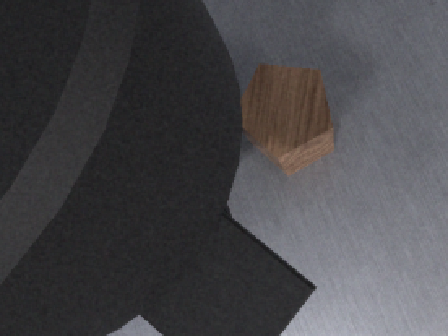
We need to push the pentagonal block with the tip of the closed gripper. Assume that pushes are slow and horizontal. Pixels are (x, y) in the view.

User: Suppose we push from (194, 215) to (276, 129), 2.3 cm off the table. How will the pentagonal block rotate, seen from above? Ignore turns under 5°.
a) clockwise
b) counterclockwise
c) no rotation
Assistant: c
